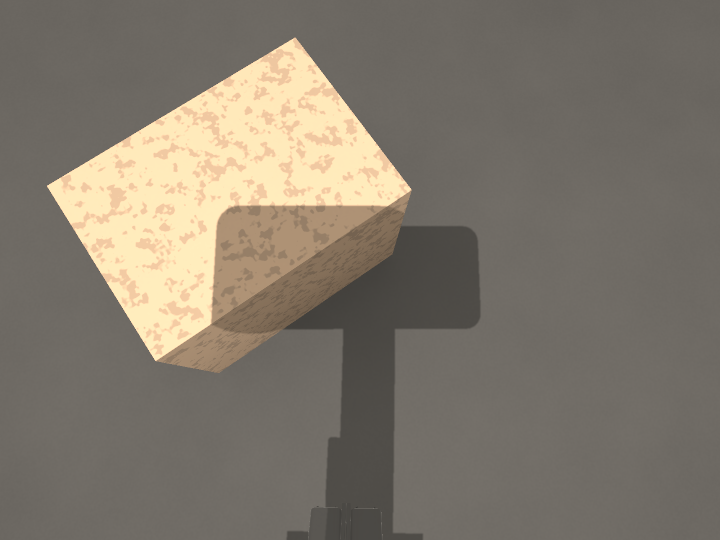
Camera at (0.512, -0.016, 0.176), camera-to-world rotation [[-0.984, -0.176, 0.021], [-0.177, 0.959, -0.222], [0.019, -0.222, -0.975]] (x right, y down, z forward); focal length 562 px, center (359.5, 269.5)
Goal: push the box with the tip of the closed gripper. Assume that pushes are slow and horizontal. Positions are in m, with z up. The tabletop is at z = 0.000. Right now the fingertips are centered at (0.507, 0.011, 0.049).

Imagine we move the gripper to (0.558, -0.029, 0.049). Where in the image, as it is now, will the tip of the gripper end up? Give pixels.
(156, 301)

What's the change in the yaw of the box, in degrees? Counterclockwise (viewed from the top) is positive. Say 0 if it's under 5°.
-24
